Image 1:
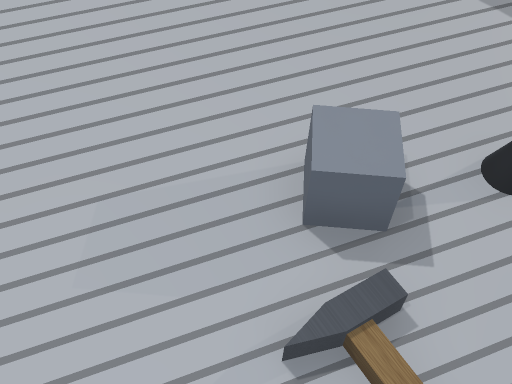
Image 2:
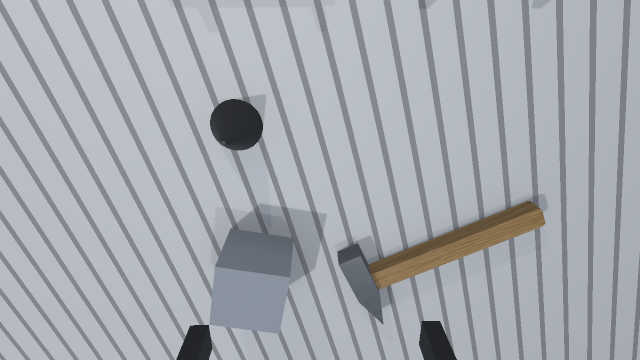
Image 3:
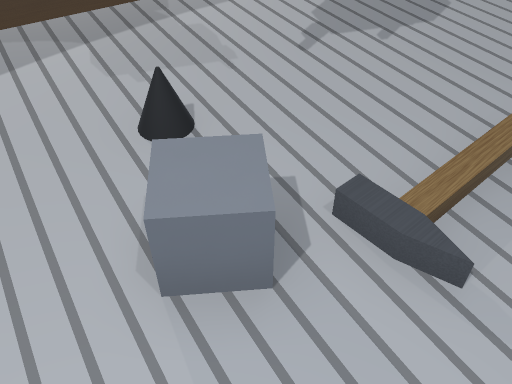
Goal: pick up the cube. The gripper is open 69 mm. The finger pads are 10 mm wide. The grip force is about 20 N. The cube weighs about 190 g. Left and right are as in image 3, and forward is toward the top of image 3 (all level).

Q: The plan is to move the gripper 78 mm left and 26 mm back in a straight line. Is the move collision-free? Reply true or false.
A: true
